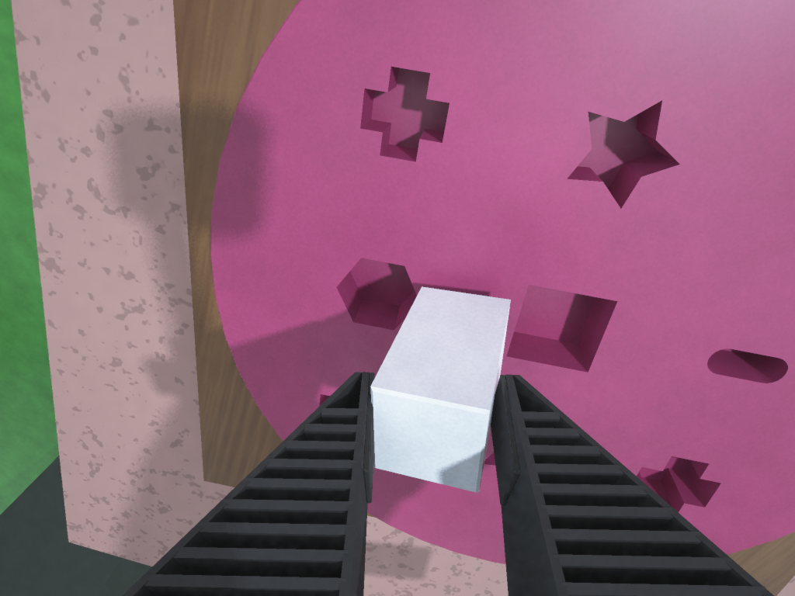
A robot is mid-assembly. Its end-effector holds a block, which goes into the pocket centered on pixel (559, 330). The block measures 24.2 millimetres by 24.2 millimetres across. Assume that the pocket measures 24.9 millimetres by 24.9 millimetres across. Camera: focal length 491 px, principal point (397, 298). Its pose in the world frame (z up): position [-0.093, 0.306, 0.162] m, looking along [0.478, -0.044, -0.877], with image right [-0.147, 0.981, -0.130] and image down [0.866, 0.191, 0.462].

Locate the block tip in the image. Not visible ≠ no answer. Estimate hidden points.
(462, 328)
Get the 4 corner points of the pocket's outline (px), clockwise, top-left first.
(528, 284), (617, 301), (588, 372), (506, 356)
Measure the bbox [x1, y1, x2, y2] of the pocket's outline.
[506, 284, 617, 372]
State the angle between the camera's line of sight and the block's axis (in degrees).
34.9
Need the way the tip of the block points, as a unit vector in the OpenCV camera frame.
[0.28, -0.49, 0.82]
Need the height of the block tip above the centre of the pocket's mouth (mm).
6.6
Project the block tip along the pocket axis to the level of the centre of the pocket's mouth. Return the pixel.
(462, 317)
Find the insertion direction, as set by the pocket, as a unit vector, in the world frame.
[0.00, 0.00, -1.00]
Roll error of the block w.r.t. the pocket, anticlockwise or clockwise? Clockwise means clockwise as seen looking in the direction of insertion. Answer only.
anticlockwise
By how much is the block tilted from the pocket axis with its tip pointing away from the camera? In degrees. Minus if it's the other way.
-1.0
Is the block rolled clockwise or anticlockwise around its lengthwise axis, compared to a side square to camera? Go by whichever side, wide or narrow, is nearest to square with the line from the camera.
anticlockwise
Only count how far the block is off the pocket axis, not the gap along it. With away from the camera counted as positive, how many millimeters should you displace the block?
8.4 mm
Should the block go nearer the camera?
No
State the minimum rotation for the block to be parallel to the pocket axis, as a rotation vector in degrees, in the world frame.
[-8, -4, 0]
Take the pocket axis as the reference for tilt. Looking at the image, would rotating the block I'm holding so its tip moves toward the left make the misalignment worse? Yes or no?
No
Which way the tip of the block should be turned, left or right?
It should be turned to the left.
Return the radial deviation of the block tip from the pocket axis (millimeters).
28.1
